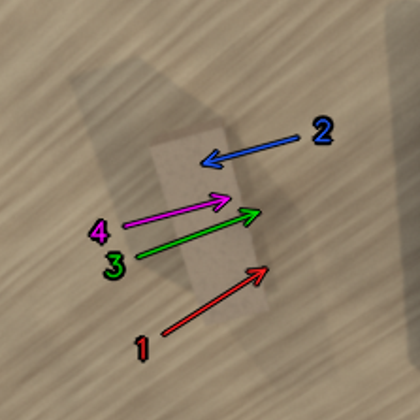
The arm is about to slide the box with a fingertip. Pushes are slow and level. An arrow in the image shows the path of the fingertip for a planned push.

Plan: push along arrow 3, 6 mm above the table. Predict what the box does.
It slides, and turns counterclockwise by about 50° (seen from above).
